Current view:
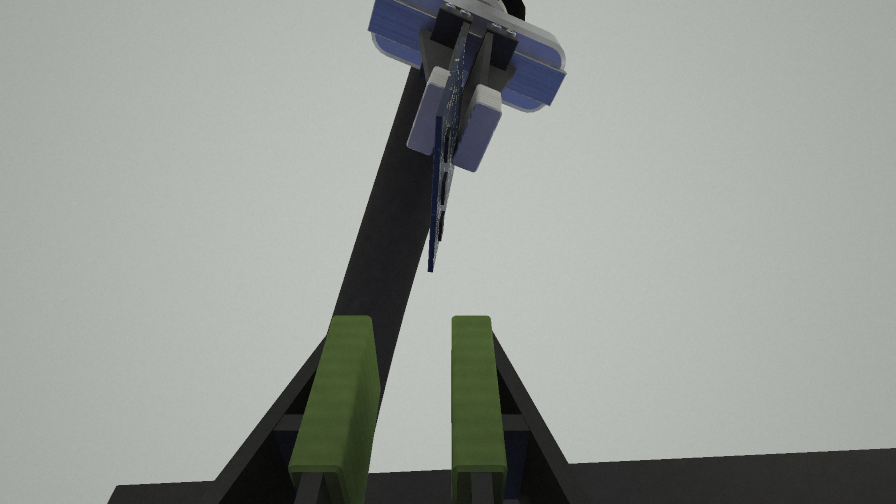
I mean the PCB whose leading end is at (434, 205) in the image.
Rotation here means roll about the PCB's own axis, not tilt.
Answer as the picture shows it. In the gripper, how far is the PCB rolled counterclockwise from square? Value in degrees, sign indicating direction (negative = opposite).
+16
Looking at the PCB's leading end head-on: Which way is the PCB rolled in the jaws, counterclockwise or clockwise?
counterclockwise
